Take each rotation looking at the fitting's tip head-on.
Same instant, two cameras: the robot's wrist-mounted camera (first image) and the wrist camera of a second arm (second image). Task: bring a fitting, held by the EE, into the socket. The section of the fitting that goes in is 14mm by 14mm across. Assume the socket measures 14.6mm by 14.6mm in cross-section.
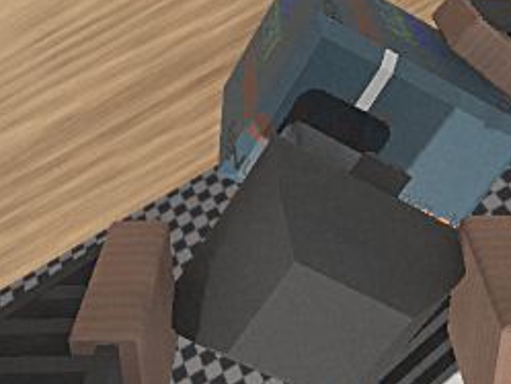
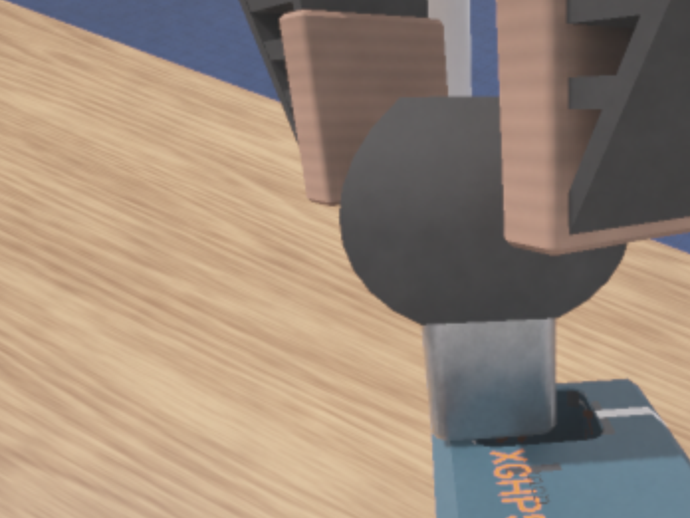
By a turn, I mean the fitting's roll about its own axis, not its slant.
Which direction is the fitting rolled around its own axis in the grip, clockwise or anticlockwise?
Anticlockwise
